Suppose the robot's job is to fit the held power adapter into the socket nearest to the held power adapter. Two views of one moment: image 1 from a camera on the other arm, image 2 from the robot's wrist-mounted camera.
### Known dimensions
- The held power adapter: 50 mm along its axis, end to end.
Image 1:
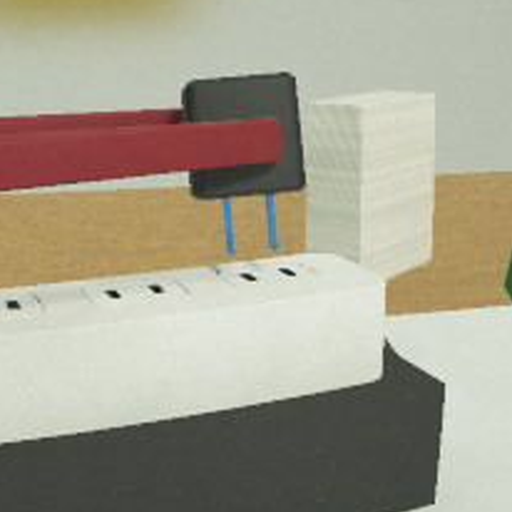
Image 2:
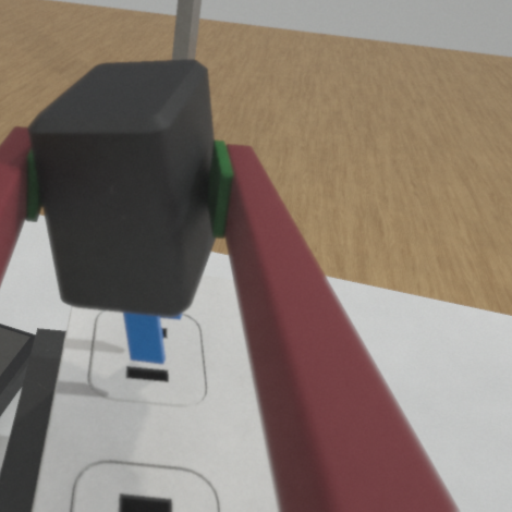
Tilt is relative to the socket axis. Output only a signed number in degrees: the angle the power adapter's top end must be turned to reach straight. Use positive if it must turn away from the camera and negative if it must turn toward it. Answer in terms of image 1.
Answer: -11

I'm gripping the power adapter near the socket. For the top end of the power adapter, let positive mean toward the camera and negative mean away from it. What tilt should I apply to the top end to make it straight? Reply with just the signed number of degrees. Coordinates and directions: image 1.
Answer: 11

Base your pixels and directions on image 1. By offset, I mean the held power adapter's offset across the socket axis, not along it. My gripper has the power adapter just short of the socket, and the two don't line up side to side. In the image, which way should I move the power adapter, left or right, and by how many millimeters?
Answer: Right, 5 mm

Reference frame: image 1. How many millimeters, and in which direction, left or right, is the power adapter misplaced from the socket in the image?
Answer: 5 mm, left

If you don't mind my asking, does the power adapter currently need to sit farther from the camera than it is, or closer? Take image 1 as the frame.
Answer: farther

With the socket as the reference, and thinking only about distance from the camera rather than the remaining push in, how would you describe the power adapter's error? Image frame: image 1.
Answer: Closer to the camera than the target

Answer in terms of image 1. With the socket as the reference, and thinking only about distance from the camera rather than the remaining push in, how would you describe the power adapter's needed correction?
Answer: Further from the camera

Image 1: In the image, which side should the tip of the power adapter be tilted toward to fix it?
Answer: Left

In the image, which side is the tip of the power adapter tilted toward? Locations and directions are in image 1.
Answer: Right
